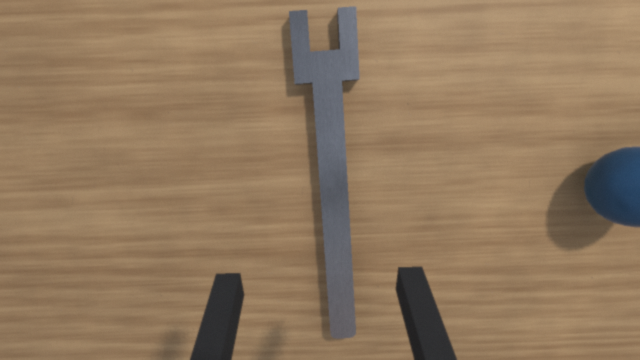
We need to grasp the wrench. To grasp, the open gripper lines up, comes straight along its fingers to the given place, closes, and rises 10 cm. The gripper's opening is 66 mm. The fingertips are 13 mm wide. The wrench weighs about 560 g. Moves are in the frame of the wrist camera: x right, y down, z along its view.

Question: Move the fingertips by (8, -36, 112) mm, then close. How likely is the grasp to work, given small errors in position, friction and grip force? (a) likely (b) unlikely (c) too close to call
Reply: c

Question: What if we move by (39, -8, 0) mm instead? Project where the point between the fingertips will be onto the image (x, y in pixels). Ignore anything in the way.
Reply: (411, 261)

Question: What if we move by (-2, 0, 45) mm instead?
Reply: (315, 257)

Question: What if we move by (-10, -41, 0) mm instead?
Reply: (295, 184)

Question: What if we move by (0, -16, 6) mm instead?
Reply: (319, 241)
